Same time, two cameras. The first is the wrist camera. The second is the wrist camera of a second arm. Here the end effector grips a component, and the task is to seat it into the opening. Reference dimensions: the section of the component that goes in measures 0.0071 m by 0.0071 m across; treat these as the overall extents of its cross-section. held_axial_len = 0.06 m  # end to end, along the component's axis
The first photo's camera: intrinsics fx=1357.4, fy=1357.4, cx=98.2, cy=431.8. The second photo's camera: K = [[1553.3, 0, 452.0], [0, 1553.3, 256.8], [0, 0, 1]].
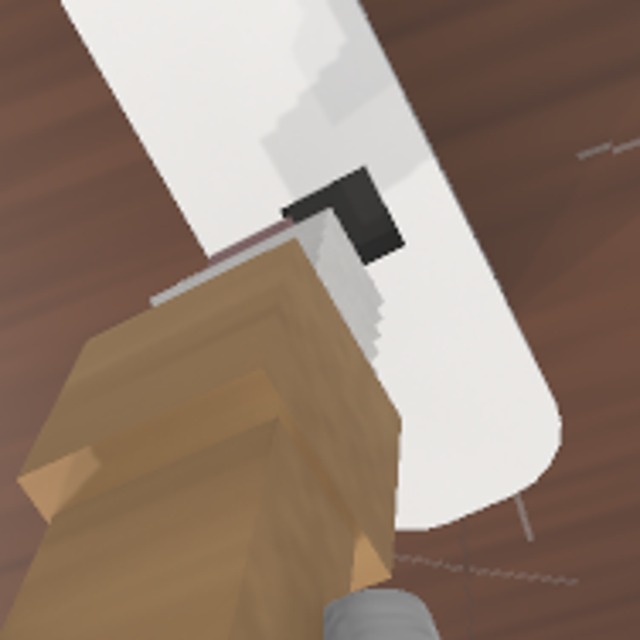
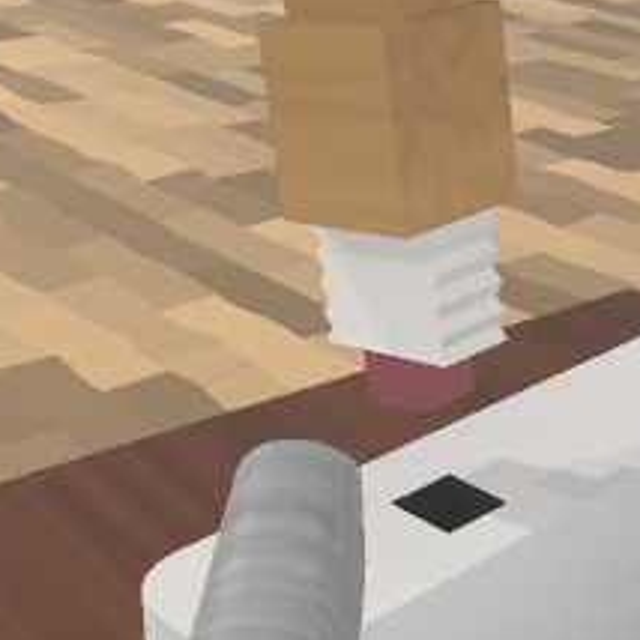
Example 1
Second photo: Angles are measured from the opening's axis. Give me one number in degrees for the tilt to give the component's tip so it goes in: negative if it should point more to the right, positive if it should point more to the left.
+5.8°
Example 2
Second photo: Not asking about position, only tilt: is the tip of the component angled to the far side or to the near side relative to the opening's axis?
Near side
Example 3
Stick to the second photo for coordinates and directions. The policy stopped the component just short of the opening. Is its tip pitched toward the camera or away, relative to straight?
Its tip is pitched toward the camera.
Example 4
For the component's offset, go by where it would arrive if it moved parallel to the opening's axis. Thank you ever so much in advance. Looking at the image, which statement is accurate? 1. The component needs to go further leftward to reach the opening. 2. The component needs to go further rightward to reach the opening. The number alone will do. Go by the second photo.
2
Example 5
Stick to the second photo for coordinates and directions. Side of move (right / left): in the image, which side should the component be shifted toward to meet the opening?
Right
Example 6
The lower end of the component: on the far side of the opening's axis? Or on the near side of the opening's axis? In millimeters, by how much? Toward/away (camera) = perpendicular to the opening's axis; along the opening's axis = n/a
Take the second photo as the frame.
5.5 mm to the far side
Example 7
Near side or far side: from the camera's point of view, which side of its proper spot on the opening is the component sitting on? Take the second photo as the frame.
Far side
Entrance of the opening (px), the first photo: (342, 227)
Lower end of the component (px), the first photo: (272, 271)
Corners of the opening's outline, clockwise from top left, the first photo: (279, 210), (364, 165), (406, 245), (321, 287)
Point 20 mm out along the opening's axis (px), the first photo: (359, 313)
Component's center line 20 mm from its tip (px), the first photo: (239, 389)
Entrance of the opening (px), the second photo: (448, 502)
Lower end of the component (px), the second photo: (422, 395)
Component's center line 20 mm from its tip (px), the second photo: (399, 192)
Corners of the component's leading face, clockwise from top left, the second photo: (370, 401), (422, 377), (475, 389), (422, 414)
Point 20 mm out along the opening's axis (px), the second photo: (448, 307)
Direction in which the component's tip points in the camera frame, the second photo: [0.10, 0.96, 0.27]
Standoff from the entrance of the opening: 8.5 mm
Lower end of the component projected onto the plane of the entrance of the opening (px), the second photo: (423, 474)
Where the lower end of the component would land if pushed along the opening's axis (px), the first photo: (271, 237)
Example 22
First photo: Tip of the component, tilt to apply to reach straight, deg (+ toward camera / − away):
-3.1°
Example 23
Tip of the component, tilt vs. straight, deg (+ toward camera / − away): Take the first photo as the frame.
3.1°
